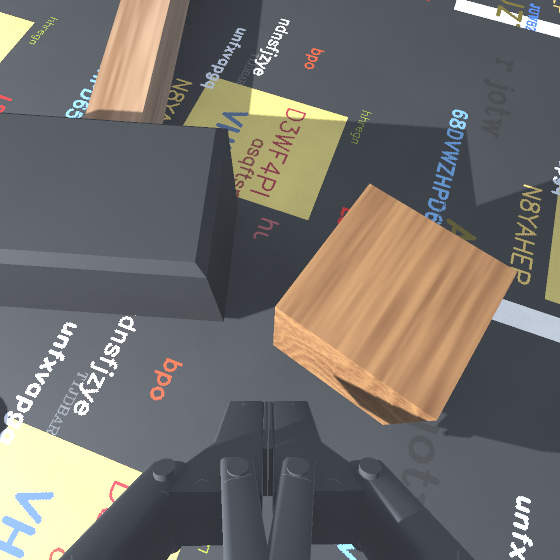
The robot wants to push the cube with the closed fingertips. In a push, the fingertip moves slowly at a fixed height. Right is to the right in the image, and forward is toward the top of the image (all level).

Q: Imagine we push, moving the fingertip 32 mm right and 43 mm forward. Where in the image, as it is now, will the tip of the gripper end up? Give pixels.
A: (371, 278)

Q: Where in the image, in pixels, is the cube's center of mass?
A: (376, 313)

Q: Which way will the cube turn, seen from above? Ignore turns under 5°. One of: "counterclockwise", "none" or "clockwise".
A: clockwise
